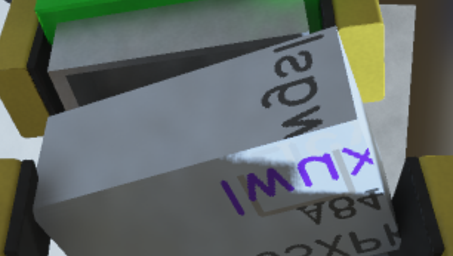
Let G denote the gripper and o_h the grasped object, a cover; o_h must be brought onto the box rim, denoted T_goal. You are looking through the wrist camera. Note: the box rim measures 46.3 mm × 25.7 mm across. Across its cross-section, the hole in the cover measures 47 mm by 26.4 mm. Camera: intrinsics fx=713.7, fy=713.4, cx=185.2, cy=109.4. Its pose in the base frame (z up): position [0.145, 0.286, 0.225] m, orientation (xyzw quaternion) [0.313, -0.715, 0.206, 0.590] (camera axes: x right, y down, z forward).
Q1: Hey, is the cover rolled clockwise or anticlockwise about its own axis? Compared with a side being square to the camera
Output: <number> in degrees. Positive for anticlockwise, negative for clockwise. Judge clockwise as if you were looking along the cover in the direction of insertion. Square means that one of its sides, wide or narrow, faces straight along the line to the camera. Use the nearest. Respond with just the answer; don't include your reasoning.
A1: 20
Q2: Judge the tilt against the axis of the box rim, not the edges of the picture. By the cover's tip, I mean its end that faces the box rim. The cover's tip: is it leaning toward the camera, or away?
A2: away
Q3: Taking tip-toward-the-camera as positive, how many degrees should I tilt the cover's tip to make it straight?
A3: 3 degrees
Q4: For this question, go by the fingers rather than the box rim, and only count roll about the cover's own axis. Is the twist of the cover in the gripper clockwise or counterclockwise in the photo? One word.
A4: counterclockwise
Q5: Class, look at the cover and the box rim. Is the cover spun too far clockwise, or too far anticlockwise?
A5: anticlockwise
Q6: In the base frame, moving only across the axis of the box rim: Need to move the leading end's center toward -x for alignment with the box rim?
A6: no
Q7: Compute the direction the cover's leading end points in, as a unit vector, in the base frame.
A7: [-0.06, -0.98, -0.20]
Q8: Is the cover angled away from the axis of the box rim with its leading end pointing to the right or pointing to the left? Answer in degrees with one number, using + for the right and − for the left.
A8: 1
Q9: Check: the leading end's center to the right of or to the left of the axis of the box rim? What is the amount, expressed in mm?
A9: right, 5 mm
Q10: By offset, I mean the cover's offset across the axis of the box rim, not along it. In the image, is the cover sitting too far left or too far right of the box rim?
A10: Right
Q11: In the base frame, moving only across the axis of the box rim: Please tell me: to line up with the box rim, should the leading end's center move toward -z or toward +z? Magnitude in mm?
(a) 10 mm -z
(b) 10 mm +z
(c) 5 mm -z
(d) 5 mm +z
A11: c
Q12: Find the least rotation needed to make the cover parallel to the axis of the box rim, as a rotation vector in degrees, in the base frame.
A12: [1, -1, 3]
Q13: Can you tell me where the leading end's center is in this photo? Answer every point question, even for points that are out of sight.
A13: [217, 134]
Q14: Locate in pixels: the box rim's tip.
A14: [189, 103]
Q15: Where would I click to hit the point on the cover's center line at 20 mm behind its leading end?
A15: [219, 223]
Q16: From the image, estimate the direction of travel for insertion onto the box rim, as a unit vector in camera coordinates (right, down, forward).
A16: [0.00, -0.72, 0.69]
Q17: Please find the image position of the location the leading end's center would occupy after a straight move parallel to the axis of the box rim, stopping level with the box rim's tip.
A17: [215, 103]
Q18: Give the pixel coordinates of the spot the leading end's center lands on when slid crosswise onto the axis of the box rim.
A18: [189, 134]
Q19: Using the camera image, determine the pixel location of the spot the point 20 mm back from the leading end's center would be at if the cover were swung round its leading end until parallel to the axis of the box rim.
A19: [221, 227]
